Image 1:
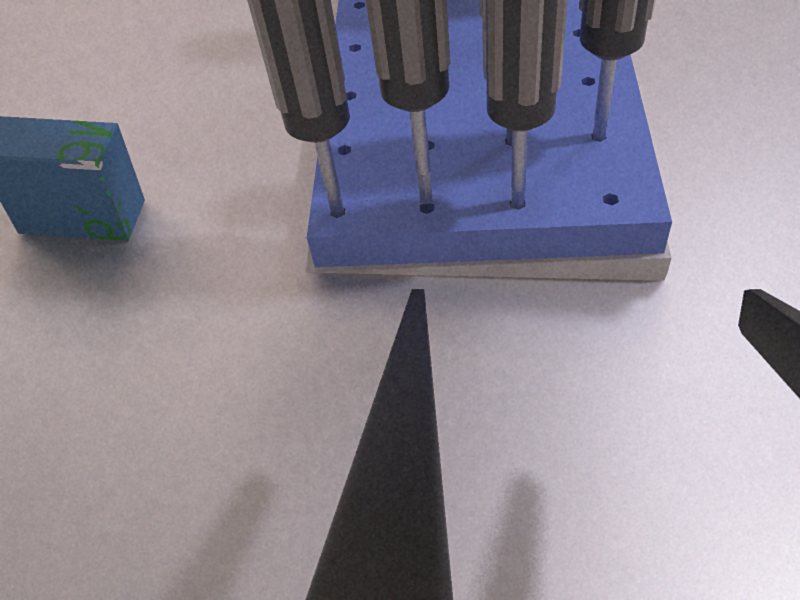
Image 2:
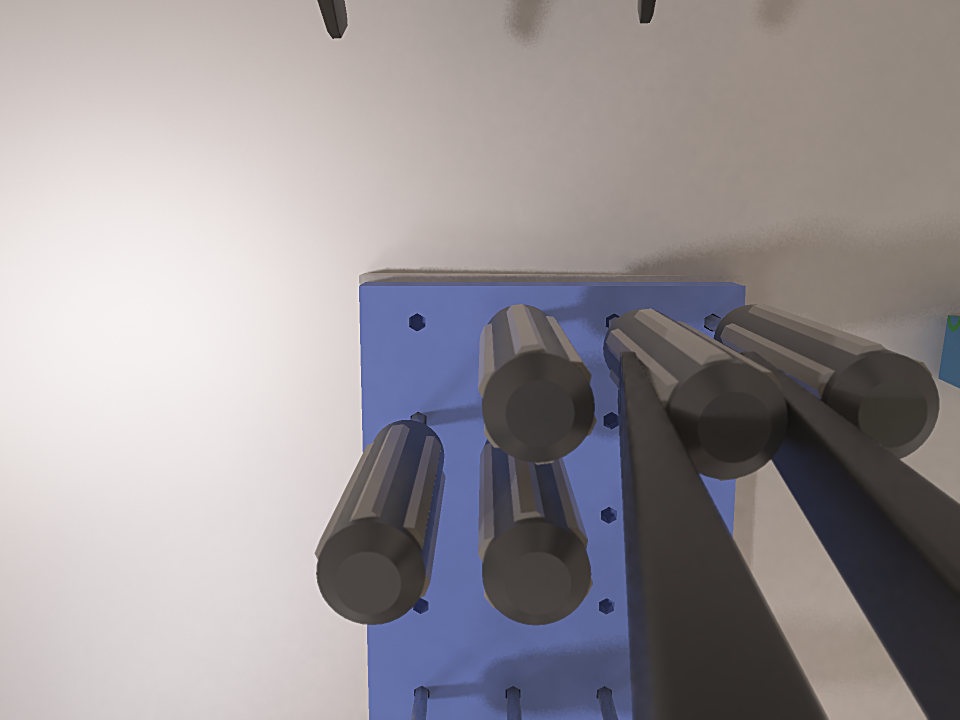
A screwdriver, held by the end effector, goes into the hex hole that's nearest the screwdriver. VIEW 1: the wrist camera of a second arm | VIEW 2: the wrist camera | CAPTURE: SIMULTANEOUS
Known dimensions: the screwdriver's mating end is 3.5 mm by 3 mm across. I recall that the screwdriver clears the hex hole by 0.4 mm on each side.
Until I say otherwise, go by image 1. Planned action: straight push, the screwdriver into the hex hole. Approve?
Yes. It's lined up and straight, so slide it straight in.

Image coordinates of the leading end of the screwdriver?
(426, 199)

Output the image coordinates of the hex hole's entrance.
(426, 207)

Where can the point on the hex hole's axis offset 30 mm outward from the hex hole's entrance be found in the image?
(417, 112)

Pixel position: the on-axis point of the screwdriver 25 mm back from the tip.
(418, 120)

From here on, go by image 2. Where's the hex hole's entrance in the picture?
(613, 322)

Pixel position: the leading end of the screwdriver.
(615, 324)

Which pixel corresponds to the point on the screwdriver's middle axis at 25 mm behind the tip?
(634, 340)

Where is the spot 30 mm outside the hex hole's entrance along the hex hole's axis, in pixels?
(636, 342)

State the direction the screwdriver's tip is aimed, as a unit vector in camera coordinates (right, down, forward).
[0.00, -0.17, 0.99]

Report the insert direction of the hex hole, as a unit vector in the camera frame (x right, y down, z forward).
[0.01, -0.17, 0.99]

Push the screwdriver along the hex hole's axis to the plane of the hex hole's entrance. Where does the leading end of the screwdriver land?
(613, 322)

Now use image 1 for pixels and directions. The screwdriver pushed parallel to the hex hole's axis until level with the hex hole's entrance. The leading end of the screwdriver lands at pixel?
(427, 207)

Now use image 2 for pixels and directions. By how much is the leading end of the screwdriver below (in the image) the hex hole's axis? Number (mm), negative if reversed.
0.1
